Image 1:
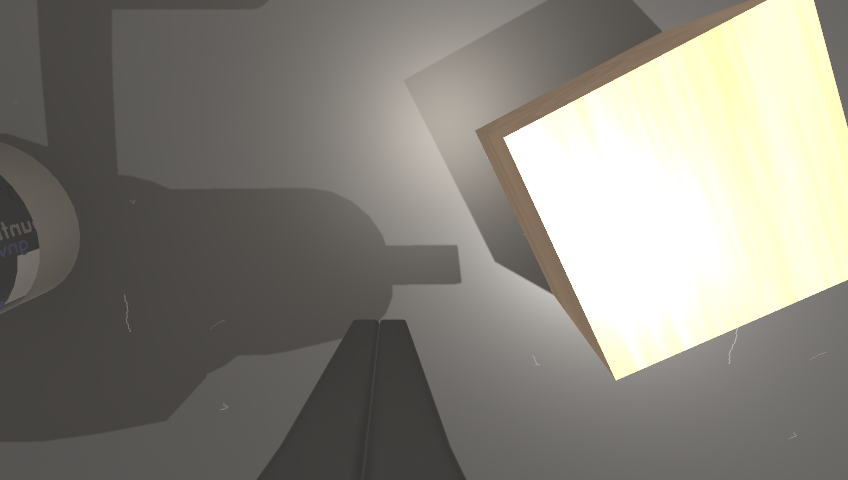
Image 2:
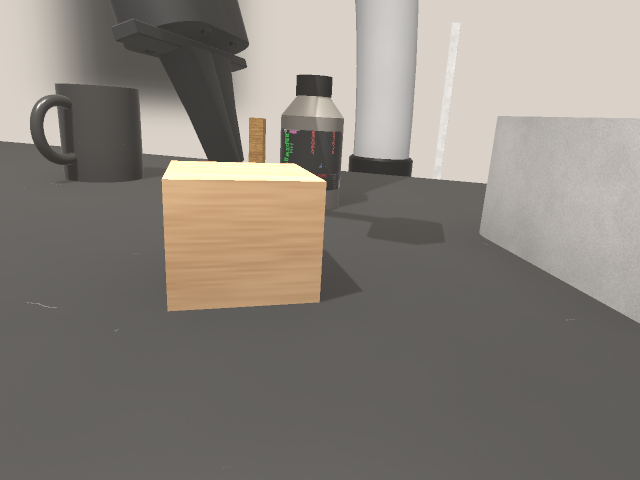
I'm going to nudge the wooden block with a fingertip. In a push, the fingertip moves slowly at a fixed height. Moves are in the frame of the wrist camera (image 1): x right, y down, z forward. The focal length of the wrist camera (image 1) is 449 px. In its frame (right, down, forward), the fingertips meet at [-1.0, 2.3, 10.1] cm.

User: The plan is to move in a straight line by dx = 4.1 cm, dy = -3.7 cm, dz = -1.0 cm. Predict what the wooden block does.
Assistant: It slides, and turns clockwise by about 20° (seen from above).

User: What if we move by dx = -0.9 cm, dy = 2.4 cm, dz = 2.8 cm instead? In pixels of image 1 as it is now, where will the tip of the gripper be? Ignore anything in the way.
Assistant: [359, 405]

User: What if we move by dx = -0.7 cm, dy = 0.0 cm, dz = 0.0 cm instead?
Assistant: [348, 342]

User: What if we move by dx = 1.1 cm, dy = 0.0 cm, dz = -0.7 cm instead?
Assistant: [432, 350]

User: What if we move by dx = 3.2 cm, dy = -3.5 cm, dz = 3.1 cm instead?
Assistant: [501, 199]

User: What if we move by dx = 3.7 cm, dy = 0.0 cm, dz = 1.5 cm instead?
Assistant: [531, 329]

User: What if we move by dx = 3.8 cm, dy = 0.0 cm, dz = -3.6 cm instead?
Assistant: [620, 400]

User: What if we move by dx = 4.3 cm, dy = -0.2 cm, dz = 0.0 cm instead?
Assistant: [574, 335]
